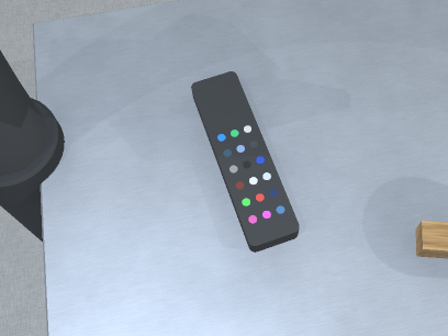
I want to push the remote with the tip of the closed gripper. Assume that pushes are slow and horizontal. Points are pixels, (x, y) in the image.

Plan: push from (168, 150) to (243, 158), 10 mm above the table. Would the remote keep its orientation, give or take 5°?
Yes.
